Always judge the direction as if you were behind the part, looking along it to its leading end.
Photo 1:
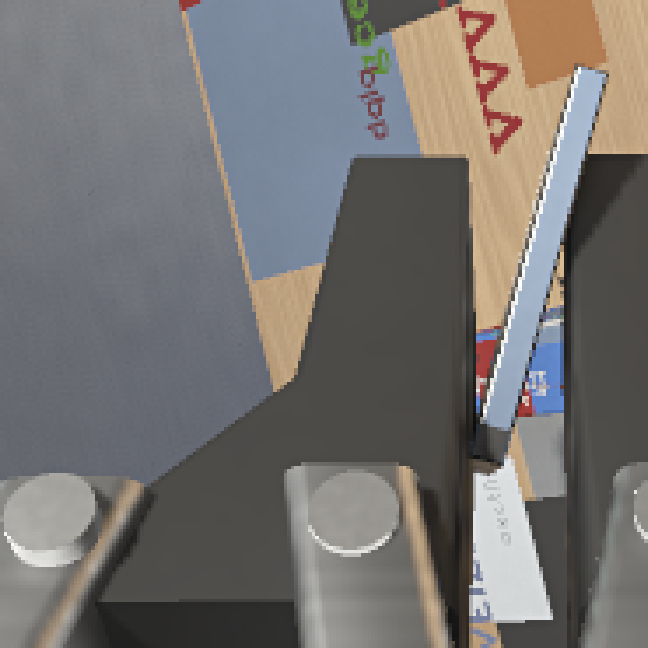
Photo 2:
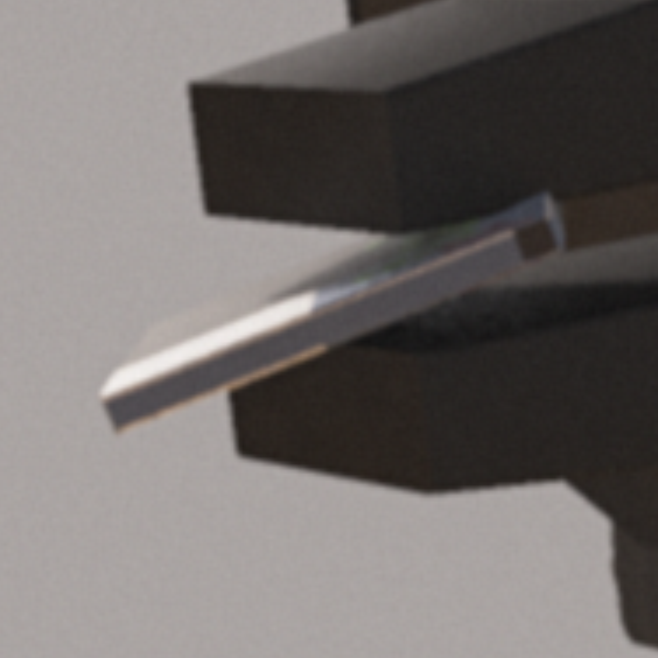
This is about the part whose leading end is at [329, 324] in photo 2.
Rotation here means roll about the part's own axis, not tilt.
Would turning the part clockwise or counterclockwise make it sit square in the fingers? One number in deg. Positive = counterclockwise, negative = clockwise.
15
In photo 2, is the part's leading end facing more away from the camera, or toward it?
toward
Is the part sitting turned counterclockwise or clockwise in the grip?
clockwise
